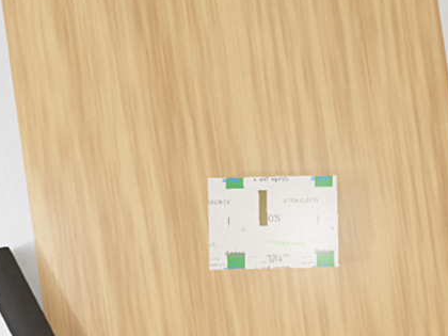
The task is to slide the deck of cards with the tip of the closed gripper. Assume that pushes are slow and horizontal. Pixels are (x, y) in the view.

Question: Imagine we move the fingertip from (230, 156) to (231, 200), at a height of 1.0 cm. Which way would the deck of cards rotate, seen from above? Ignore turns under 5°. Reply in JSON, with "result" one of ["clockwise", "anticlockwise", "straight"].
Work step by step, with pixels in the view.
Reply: In the view, it goes mostly down.
The center of mass is at (274, 222).
The push's line passes left of the center of mass.
Pushing down, left of the center of mass, turns it counterclockwise.
Answer: {"result": "anticlockwise"}
